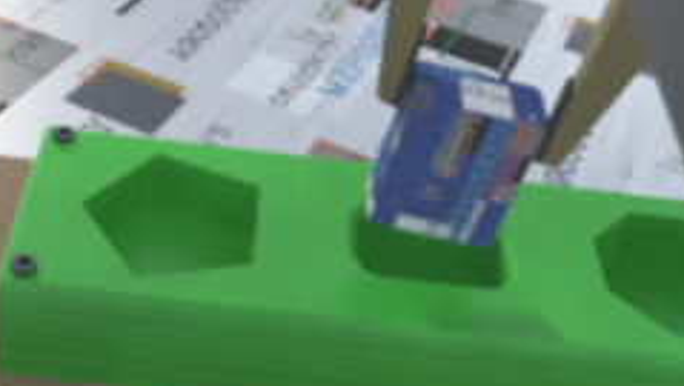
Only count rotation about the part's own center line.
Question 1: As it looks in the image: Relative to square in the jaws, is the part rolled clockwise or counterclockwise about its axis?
Counterclockwise
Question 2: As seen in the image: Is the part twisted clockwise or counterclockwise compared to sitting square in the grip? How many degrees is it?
Counterclockwise, 12.8°
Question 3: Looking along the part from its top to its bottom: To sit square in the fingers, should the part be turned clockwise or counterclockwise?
Clockwise
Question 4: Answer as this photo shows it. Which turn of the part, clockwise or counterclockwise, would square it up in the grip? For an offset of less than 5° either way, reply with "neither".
Clockwise
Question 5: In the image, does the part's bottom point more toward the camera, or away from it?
Away
